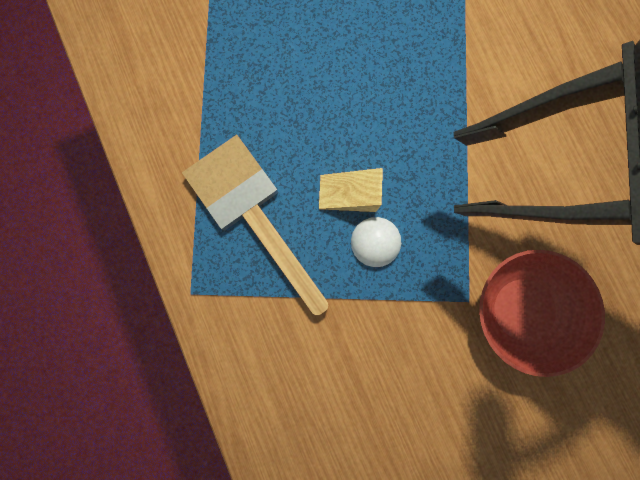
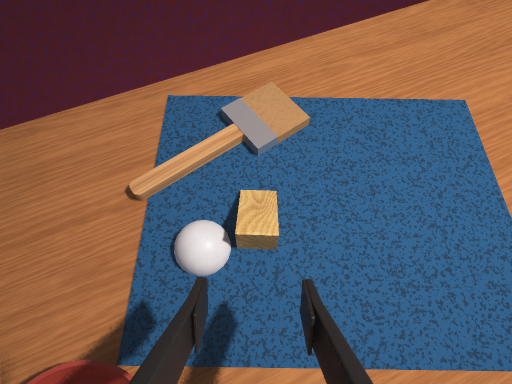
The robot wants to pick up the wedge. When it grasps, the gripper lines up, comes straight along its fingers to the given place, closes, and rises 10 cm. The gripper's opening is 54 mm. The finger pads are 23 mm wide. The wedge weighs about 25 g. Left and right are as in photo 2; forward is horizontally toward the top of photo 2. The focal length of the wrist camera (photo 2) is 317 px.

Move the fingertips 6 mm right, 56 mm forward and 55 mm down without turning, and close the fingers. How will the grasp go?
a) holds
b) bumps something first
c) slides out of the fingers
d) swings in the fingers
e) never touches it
a

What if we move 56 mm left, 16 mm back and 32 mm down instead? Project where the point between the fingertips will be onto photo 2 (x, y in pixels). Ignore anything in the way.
(167, 328)

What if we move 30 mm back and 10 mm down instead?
(254, 353)
